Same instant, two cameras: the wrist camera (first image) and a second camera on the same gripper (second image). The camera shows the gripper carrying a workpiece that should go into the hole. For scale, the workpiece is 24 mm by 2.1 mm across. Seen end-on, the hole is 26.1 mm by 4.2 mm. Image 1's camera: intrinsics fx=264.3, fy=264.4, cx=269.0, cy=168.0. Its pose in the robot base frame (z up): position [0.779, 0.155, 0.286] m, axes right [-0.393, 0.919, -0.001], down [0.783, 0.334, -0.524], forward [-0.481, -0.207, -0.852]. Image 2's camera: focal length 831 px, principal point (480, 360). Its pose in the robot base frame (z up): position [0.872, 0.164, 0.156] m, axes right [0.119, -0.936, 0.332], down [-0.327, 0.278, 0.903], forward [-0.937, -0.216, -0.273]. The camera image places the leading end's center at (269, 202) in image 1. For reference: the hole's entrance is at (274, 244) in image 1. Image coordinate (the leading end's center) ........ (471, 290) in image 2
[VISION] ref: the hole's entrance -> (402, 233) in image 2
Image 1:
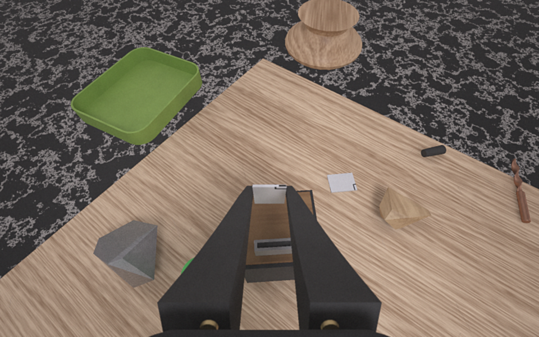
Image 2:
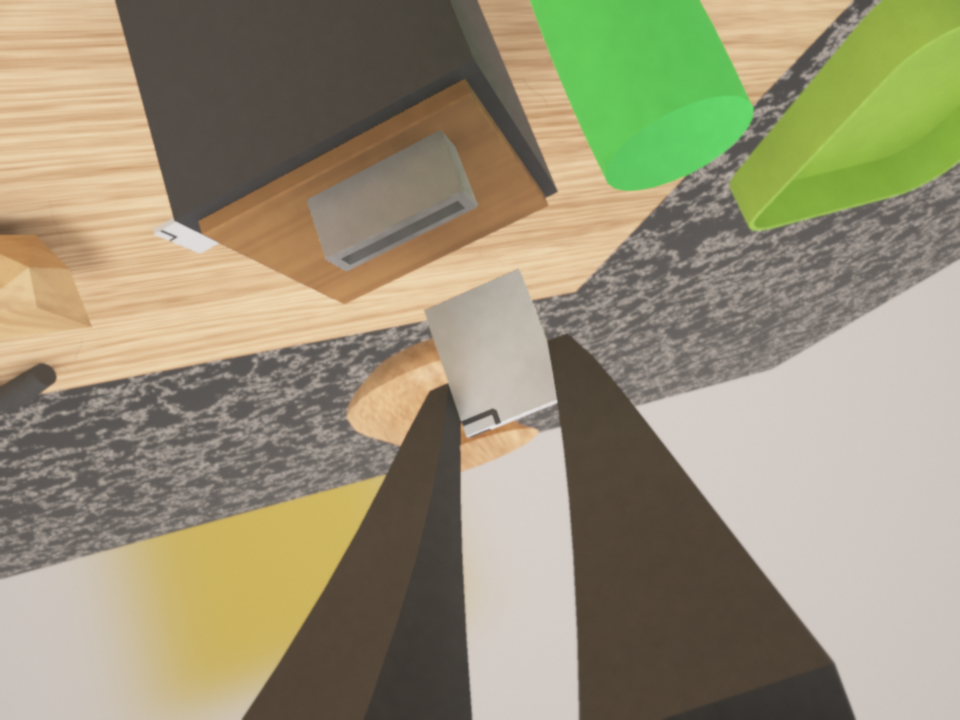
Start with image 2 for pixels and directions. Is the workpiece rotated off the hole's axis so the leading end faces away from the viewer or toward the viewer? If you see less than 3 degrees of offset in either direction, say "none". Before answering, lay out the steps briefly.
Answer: If it were straight, the workpiece would be seen about 69° from end-on
It's seen about 67° from end-on
Its back end leans 69 - 67 = 2° toward the viewer, so its leading end points away from the viewer
Final answer: none

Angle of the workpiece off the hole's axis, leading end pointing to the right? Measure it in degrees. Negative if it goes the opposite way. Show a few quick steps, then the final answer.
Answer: Leading end at (471, 290)
30 mm back along its center line: (514, 409)
If it were straight, that would be at (516, 410)
The difference has a component of 1.4 px to the left
At about 4.55 px/mm, that's 1.4 / 4.55 = 0.3 mm
Its back end leans asin(0.3 / 30) = 1° that way, so its leading end points to the right
Final answer: 1

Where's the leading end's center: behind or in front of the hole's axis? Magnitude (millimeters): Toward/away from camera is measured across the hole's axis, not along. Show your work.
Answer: Image 2: leading end at (471, 290), hole at (402, 233)
Image 1: leading end at (269, 202), hole at (274, 244)
Let g be the gap along the axis, d the offset away from image 2's camera, and s the offset to the right in image 2
s ≈ 9.6 mm
In image 2 it looks 17.3 mm out along the axis: 0.9 g + 0.43 d - 0.01 s = 17.3
In image 1 it looks 32.5 mm out along the axis: 0.27 g + 0.96 d + 0.12 s = 32.5
Solving: g = 4.3 mm, d = 31.4 mm
Final answer: Behind, 31.4 mm

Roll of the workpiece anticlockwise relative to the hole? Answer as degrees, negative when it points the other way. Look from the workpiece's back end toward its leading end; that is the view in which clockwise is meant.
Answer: -4

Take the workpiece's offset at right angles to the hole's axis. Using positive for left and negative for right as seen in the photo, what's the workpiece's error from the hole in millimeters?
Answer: -9.6 mm

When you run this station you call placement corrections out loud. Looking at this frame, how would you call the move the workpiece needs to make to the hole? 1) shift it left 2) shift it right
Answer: 1
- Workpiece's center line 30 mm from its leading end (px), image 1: (269, 186)
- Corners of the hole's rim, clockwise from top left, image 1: (257, 242), (291, 240), (291, 246), (257, 248)
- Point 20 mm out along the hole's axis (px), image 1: (274, 236)
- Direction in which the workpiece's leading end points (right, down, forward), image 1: [0.00, 0.48, 0.88]
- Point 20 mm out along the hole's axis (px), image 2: (434, 325)
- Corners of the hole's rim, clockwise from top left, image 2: (340, 259), (458, 200), (465, 208), (350, 265)
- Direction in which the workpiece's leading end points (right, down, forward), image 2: [-0.32, -0.89, 0.32]
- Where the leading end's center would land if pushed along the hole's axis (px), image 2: (465, 274)
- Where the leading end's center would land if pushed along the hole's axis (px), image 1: (269, 204)
